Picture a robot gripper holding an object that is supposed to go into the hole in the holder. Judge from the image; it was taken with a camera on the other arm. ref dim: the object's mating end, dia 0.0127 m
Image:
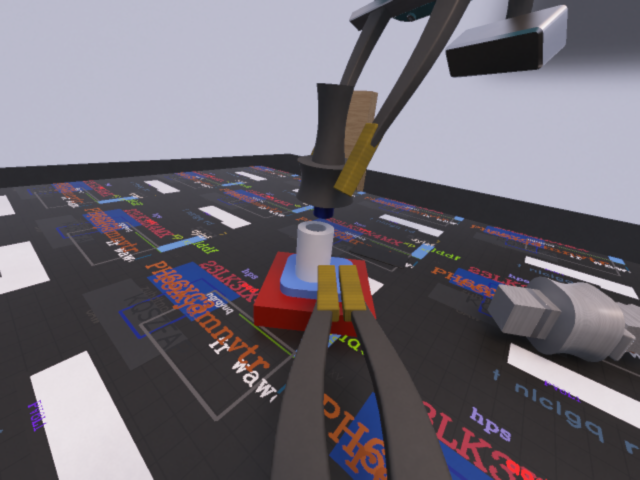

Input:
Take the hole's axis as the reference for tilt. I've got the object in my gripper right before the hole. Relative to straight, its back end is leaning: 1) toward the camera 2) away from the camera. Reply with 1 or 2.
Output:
1
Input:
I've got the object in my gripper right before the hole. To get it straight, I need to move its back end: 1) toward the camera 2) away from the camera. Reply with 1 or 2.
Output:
2
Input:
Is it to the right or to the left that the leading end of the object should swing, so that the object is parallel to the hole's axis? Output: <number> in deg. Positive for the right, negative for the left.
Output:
0
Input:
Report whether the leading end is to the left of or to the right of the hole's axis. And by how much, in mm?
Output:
Right, 4 mm
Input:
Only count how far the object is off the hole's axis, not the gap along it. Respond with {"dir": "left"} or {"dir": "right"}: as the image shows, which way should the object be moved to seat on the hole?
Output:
{"dir": "left"}
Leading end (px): (323, 214)
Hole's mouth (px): (316, 227)
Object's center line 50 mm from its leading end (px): (331, 127)
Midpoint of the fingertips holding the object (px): (323, 183)
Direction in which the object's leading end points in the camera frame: [-0.08, 0.87, 0.48]
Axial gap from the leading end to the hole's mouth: 8 mm
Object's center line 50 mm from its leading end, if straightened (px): (331, 127)
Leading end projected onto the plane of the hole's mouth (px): (322, 226)
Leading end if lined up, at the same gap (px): (317, 215)
